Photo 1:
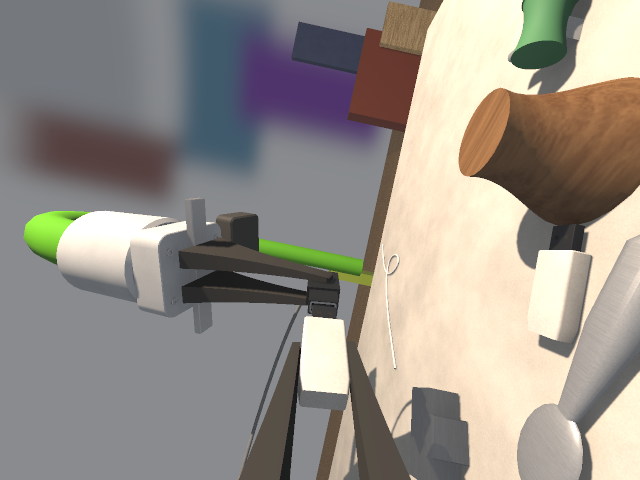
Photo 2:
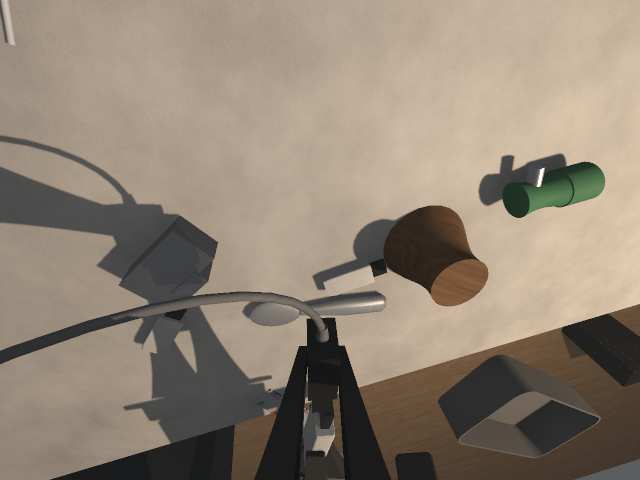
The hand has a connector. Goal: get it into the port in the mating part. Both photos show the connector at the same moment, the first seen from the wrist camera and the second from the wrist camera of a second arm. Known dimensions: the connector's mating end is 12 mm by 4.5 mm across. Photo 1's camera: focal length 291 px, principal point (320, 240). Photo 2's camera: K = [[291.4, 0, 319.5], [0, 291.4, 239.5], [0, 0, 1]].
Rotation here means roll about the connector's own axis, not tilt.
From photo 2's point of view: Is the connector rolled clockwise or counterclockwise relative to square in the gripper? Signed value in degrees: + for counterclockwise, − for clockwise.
+7
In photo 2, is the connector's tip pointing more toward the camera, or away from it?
Toward
